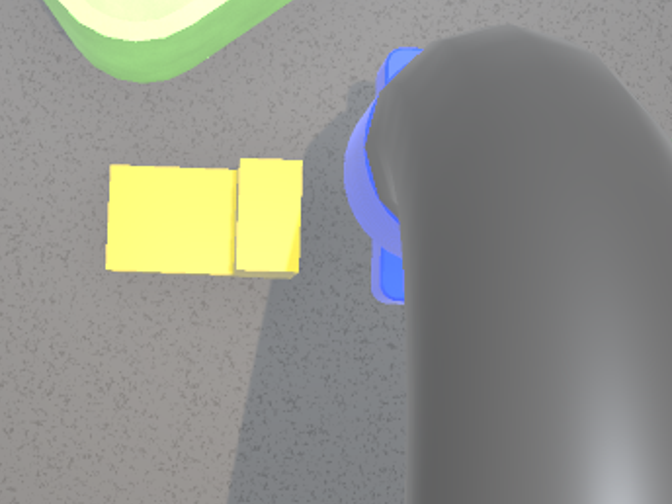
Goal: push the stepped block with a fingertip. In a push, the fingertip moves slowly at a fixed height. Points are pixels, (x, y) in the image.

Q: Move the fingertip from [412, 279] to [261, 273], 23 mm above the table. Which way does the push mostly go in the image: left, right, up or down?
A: left

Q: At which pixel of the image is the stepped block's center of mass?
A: [231, 220]

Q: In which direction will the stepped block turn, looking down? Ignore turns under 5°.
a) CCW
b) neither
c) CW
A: c
